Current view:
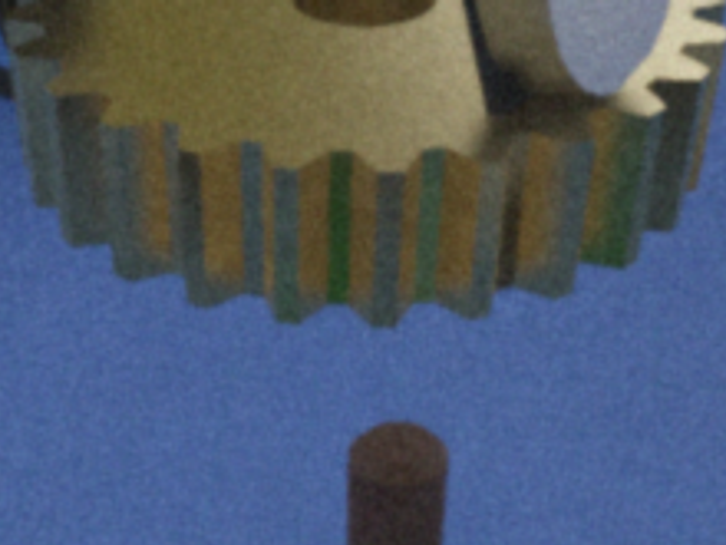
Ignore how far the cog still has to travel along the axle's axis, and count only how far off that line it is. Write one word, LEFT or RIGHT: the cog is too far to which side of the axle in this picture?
LEFT
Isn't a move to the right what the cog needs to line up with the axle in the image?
Yes
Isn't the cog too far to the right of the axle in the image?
No
